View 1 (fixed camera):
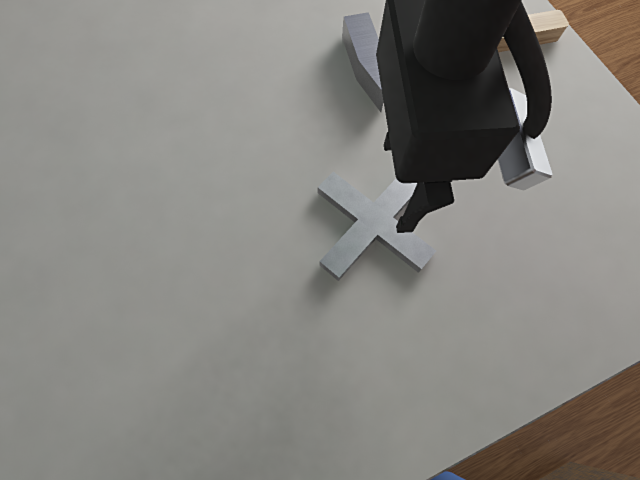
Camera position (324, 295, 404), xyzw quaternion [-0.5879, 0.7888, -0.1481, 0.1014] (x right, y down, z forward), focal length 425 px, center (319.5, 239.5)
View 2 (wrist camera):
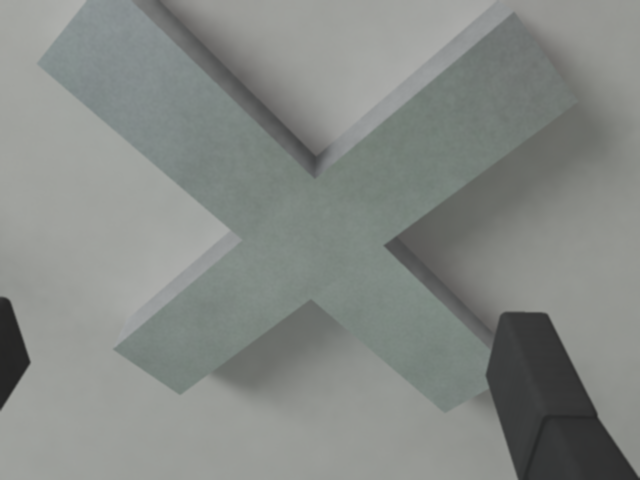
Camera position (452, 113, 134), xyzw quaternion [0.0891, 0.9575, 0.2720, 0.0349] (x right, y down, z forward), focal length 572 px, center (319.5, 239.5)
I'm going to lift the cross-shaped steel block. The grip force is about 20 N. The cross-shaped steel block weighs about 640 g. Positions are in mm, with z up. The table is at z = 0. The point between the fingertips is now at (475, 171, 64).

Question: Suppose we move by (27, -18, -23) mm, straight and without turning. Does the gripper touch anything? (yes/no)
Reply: no

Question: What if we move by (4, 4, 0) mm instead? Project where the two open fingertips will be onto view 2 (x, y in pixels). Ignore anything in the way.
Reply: (9, 352) and (465, 365)

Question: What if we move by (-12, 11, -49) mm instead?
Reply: (181, 224) and (495, 233)

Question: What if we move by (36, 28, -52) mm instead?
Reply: (37, 298) and (315, 306)

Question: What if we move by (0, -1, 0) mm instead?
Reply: (20, 326) and (491, 340)

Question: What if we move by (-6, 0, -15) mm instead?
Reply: (91, 270) and (505, 282)
